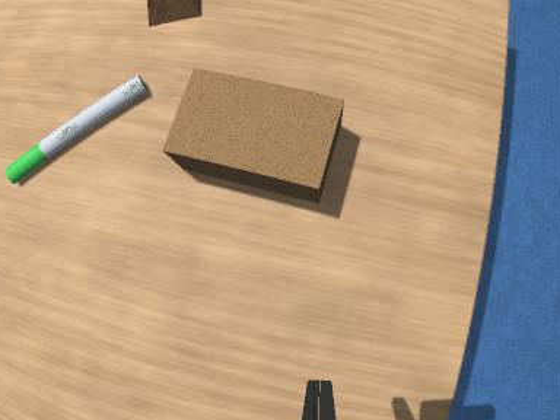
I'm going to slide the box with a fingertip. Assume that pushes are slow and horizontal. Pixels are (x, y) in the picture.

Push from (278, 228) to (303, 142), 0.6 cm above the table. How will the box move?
It slides, and turns counterclockwise by about 30° (seen from above).
